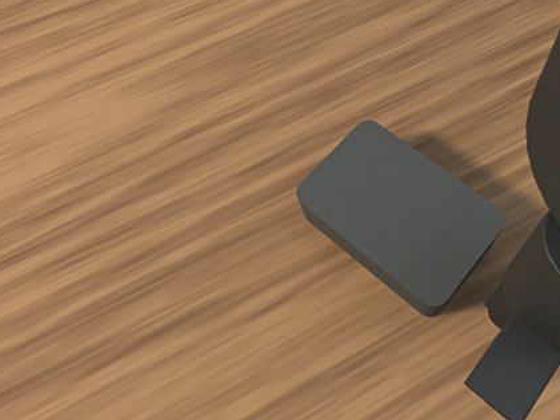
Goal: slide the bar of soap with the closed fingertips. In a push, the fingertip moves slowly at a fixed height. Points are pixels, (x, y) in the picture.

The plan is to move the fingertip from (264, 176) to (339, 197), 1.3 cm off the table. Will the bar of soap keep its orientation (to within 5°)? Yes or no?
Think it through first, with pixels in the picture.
In the picture, it goes mostly right.
The center of mass is at (398, 214).
The push's line passes through the center of mass.
Pushing right, through the center of mass, slides it with almost no turn.
Answer: Yes
